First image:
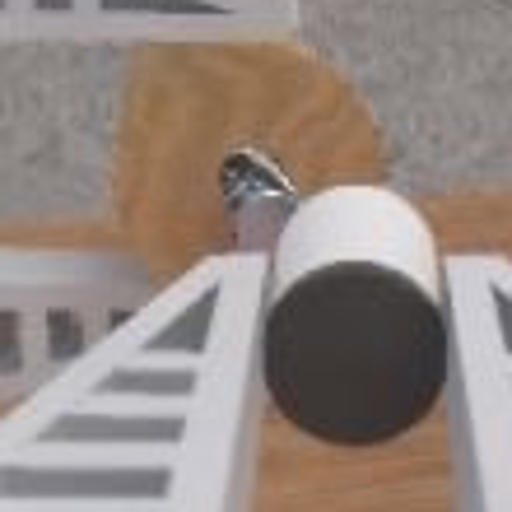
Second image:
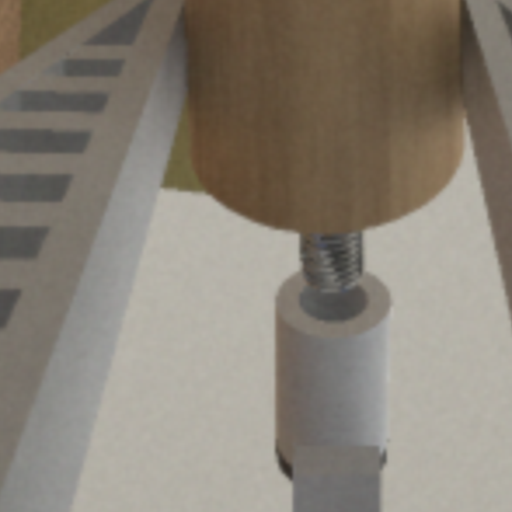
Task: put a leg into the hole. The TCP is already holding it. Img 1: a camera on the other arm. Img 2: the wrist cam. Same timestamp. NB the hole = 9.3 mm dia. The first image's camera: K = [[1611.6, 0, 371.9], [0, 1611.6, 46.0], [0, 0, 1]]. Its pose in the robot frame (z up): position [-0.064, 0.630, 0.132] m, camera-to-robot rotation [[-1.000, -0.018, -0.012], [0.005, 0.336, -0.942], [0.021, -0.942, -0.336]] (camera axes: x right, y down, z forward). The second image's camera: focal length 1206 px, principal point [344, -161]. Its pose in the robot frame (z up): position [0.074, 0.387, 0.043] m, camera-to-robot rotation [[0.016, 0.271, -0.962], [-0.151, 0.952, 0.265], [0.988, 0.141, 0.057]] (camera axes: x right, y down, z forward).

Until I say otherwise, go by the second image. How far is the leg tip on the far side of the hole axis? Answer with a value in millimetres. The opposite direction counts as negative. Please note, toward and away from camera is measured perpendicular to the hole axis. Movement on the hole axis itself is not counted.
-8.9

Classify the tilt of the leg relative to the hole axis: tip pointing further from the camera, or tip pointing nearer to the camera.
further
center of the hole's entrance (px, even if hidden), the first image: [355, 261]
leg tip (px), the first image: [270, 227]
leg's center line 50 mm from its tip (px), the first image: [230, 126]
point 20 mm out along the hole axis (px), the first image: [356, 200]
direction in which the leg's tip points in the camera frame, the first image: [0.17, 0.16, -0.97]
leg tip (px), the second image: [332, 270]
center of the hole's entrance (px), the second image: [333, 299]
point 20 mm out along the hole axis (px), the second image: [335, 165]
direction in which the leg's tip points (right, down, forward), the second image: [0.02, 0.91, 0.42]
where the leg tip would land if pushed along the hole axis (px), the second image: [331, 344]
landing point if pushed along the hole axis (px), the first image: [264, 262]

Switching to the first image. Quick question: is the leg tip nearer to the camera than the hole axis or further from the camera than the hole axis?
further
